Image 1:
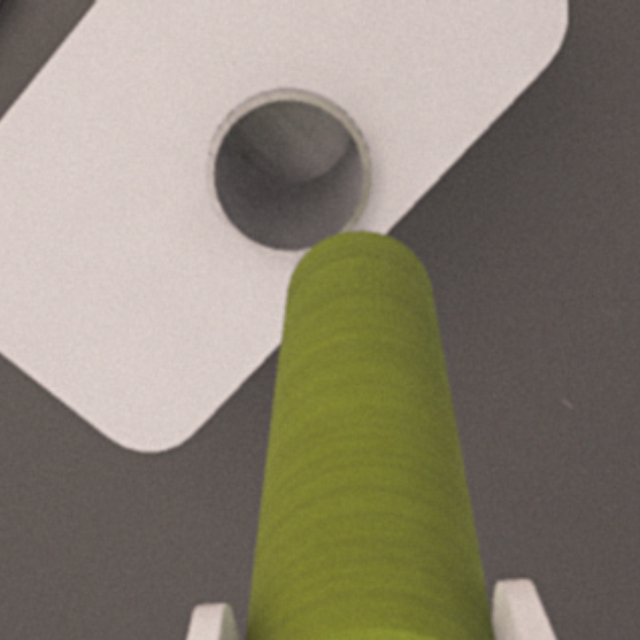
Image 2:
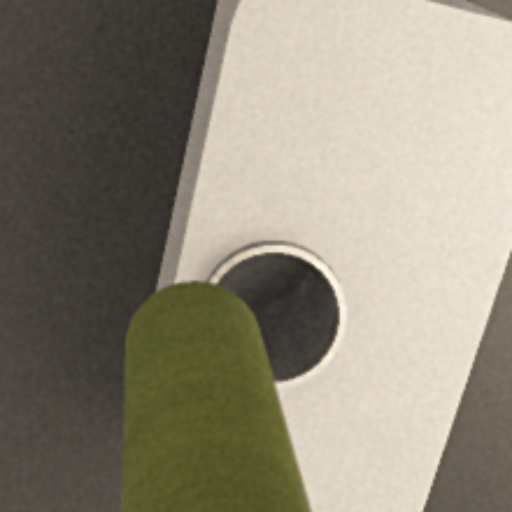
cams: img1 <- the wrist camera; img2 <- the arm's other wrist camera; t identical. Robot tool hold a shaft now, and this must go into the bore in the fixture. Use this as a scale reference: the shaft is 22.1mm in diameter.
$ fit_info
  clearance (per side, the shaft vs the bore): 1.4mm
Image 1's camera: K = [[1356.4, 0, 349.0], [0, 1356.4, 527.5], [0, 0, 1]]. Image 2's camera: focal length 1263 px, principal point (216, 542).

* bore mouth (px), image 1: (288, 177)
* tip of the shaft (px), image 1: (359, 303)
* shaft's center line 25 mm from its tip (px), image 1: (361, 363)
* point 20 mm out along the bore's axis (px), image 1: (288, 208)
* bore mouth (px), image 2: (272, 319)
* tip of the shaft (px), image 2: (193, 348)
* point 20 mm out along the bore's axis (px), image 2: (281, 355)
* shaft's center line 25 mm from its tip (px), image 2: (200, 402)
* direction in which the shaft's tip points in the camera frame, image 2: [-0.06, -0.45, 0.89]
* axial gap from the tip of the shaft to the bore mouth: 29.8 mm
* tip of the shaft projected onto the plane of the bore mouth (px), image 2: (191, 294)
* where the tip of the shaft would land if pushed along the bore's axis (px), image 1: (352, 247)

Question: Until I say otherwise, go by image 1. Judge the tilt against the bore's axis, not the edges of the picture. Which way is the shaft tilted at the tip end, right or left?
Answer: Right

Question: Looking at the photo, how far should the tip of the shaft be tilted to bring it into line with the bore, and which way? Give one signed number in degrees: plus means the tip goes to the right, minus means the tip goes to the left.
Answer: -2°

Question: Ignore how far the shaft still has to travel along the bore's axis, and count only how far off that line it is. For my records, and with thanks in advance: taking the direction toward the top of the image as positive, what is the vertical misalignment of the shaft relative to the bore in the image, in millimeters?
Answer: -11.8 mm

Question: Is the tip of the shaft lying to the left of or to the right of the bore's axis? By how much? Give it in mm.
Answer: right, 10.6 mm

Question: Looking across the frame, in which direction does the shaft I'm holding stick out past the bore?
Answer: To the right.

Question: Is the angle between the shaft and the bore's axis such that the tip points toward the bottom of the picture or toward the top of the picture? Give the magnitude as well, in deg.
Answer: 0°
